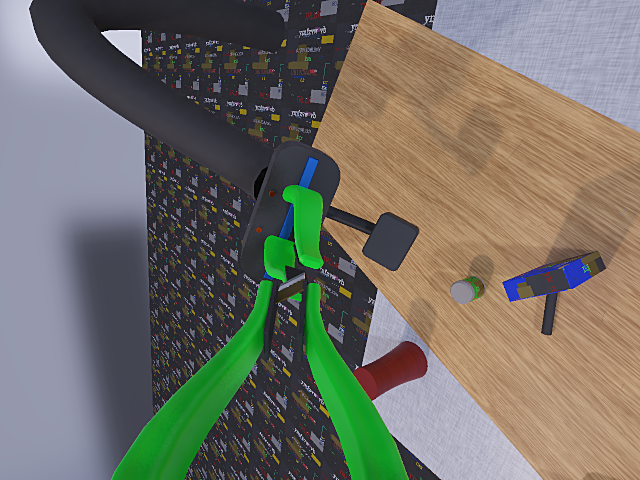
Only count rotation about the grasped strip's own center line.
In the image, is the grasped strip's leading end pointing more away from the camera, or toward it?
away
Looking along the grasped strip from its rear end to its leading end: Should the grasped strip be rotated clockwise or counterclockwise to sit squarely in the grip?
clockwise
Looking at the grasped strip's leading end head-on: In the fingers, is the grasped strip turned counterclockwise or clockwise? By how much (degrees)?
30.6° clockwise
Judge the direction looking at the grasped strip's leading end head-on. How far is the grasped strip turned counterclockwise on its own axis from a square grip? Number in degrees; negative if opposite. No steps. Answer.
-30.6
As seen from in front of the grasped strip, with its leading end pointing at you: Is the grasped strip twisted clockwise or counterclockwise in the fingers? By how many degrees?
30.6° clockwise
